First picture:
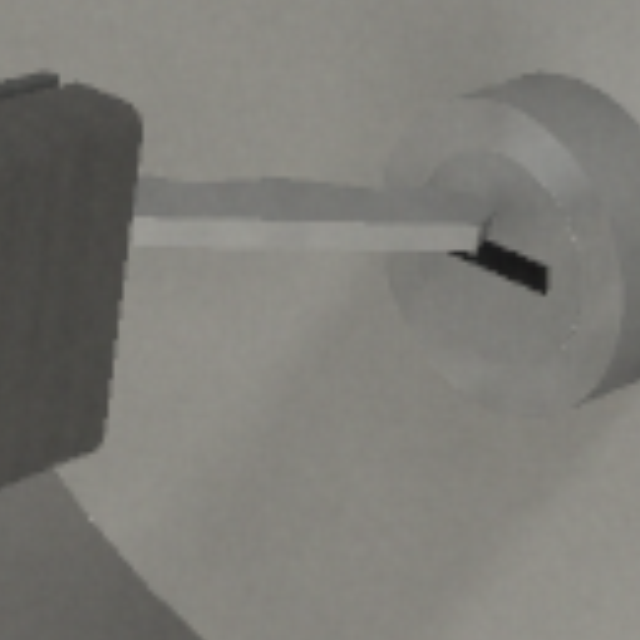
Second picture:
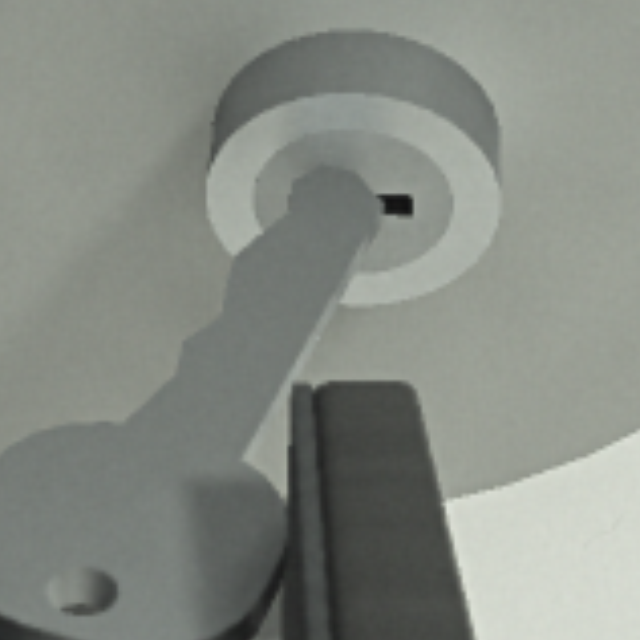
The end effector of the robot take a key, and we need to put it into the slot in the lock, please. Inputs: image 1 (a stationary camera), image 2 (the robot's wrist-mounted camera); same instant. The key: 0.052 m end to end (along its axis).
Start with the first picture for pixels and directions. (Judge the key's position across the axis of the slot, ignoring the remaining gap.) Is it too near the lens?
Yes

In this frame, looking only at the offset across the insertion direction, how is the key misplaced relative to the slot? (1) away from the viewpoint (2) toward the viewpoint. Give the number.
2

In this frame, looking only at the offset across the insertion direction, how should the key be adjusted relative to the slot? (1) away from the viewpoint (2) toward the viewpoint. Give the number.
1

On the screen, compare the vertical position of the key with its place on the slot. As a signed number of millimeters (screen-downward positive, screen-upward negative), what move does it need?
+3 mm

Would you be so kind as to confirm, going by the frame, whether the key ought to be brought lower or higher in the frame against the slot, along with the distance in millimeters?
Lower, 3 mm

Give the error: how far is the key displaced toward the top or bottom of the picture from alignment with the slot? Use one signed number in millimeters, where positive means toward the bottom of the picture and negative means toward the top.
-3 mm

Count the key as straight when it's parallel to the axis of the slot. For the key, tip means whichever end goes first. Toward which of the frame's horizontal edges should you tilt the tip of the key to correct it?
Toward the top edge

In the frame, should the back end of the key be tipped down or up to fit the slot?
down

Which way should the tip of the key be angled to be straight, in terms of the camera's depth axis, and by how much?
Away from the camera, 7°
